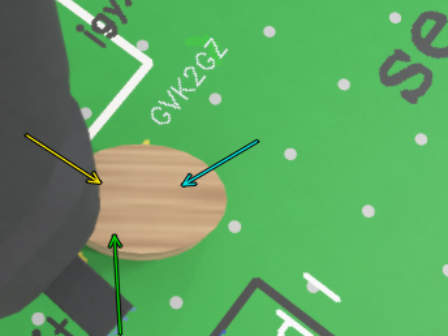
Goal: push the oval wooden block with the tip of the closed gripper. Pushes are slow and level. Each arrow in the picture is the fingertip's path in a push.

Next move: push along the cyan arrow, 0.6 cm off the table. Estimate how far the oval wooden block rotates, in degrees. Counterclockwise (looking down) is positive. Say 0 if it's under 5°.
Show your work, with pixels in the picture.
The push goes from [257, 141] to [183, 184].
In the picture, it goes mostly left.
The center of mass is at [141, 205]. Projected to the push's height, it's at [140, 209].
The push's line passes through the center of mass.
Pushing left, through the center of mass, slides it with almost no turn.
Answer: 0
